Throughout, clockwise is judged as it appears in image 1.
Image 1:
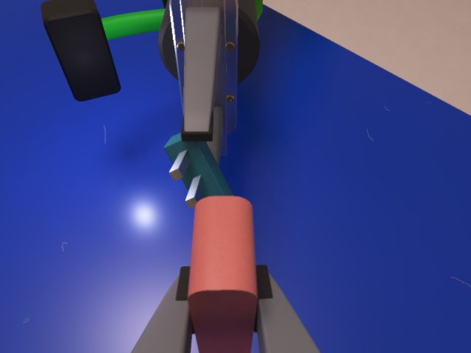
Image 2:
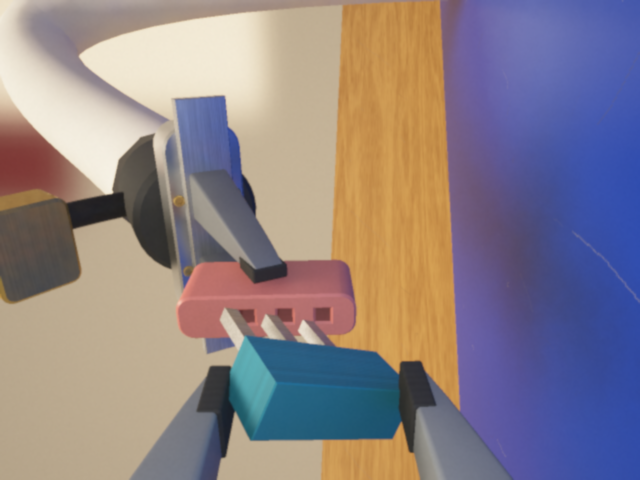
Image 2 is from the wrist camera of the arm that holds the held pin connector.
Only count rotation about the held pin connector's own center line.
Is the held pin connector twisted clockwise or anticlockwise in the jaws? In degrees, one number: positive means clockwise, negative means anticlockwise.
-26
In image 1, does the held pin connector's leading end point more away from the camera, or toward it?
toward
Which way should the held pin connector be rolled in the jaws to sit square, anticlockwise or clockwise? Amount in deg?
26 degrees clockwise
